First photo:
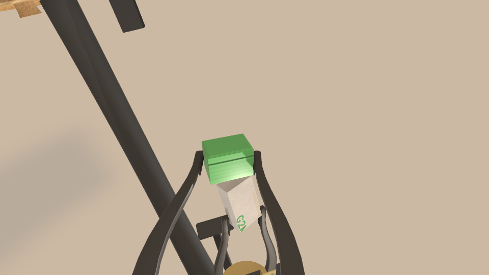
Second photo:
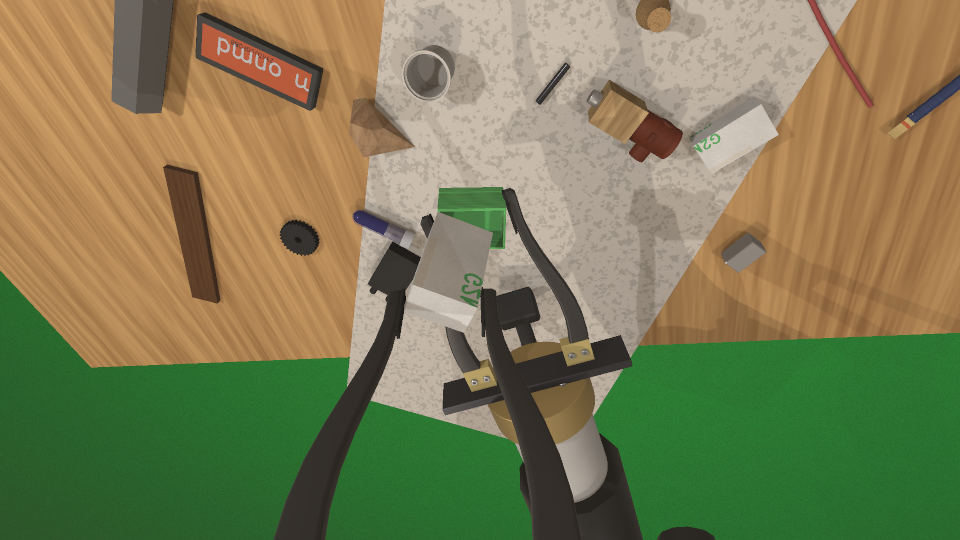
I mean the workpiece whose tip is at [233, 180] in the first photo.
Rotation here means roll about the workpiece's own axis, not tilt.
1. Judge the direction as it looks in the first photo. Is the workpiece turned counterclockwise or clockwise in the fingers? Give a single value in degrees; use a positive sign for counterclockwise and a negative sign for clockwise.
20
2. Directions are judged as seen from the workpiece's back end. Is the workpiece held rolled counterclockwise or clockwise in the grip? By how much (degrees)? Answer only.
Clockwise, 20 degrees
